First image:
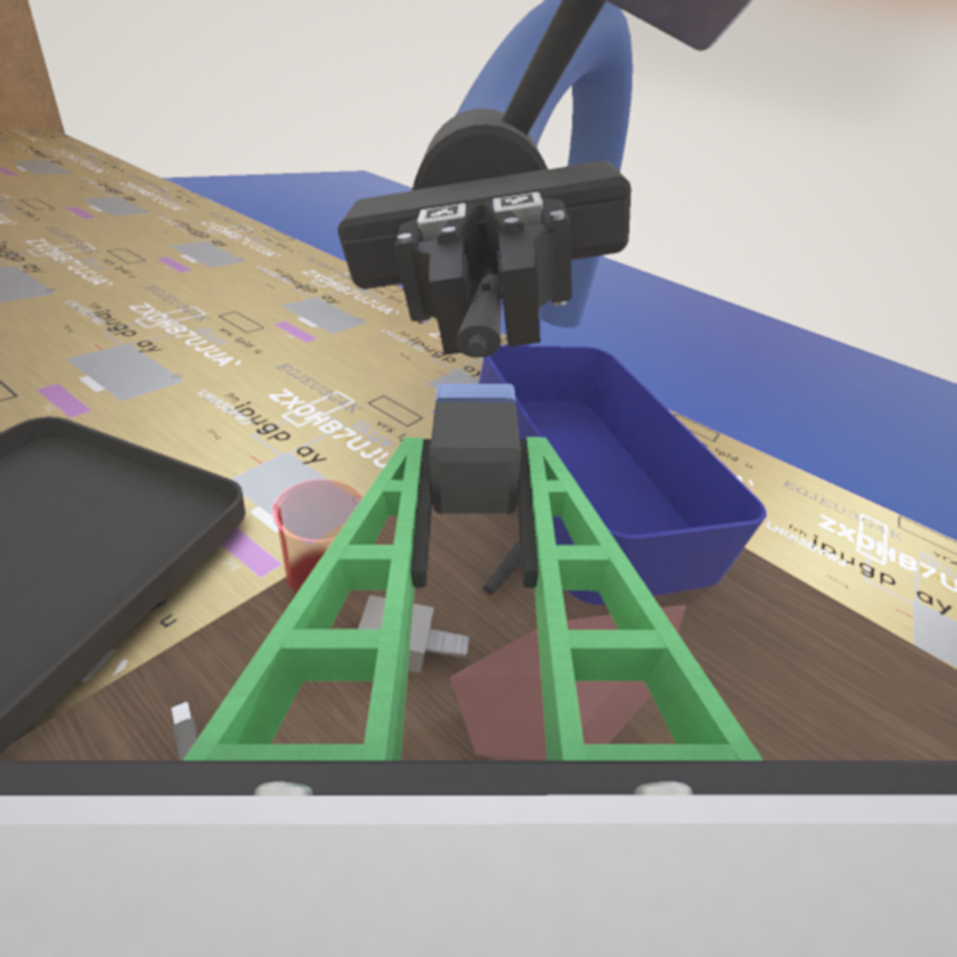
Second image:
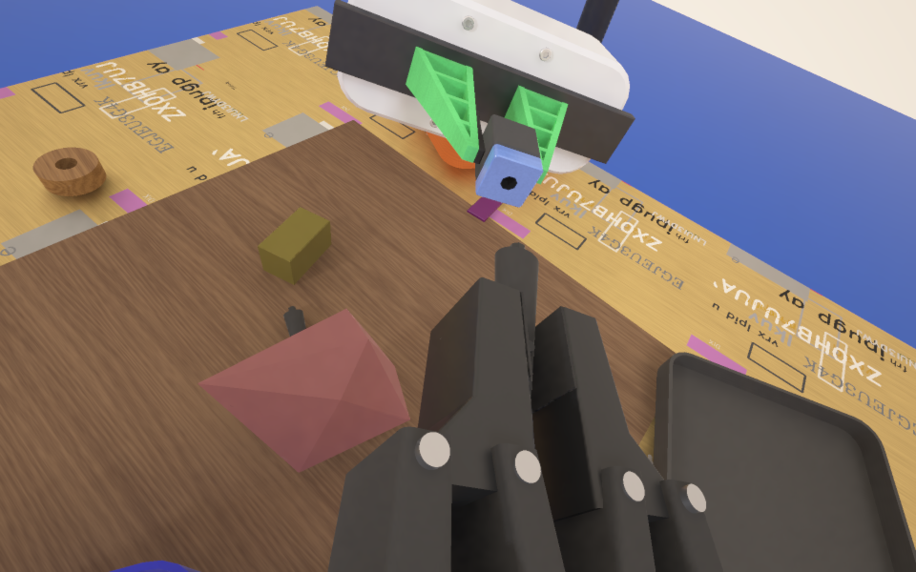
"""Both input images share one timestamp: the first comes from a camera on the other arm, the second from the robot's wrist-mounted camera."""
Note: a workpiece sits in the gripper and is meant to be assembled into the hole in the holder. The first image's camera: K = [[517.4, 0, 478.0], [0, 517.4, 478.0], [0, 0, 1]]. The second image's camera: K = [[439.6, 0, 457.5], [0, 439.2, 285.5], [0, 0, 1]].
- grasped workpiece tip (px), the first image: (476, 350)
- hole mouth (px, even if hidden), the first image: (475, 415)
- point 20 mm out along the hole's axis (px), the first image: (475, 370)
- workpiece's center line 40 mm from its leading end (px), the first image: (489, 293)
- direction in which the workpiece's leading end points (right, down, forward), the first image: [-0.10, 0.64, -0.76]
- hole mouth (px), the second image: (508, 183)
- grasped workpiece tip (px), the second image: (517, 248)
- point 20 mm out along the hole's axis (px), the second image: (513, 228)
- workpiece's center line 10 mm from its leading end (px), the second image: (516, 276)
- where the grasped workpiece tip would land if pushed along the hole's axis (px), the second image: (509, 180)
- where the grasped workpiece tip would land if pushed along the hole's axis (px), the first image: (476, 411)

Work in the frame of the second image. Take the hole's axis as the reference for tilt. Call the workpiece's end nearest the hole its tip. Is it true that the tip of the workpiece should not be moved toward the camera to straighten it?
No

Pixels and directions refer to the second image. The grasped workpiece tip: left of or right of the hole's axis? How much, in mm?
right, 0.4 mm

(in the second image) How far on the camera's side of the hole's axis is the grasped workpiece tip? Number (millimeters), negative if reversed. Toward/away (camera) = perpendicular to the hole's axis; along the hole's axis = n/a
+1.1

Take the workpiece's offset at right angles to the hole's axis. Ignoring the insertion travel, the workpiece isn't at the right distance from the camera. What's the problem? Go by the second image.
It's too close to the camera.

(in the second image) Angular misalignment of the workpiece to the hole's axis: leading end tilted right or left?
right

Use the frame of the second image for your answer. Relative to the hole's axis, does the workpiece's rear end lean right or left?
left
